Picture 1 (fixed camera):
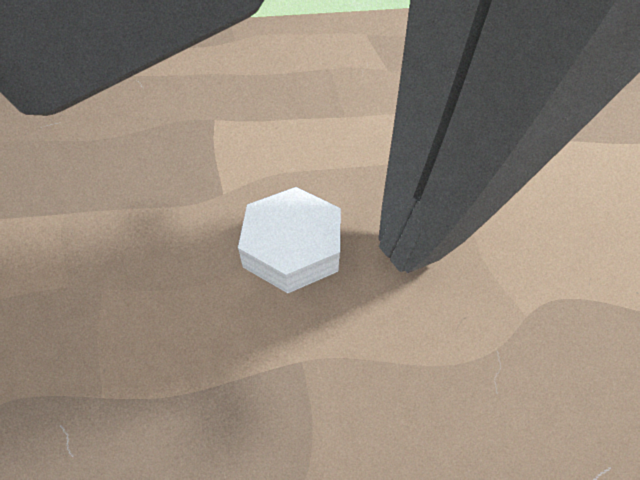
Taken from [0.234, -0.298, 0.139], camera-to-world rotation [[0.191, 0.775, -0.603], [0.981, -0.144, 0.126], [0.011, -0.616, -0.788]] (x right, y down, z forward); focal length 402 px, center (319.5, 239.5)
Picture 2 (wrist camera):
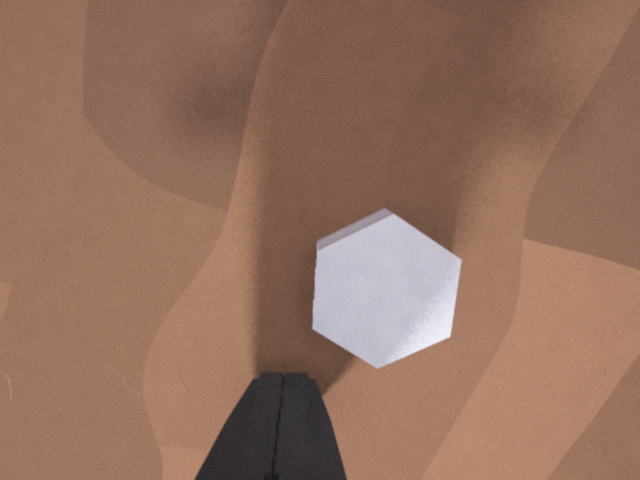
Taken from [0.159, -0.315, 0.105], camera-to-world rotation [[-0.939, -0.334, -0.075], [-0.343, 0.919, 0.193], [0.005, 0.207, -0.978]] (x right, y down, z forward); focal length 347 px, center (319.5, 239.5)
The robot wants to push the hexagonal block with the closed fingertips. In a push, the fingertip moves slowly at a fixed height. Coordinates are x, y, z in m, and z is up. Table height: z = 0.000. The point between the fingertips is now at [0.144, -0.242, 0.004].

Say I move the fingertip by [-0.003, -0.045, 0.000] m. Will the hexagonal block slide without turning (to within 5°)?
No.

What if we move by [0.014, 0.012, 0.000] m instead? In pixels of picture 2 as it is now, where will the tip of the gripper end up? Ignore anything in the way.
[232, 411]
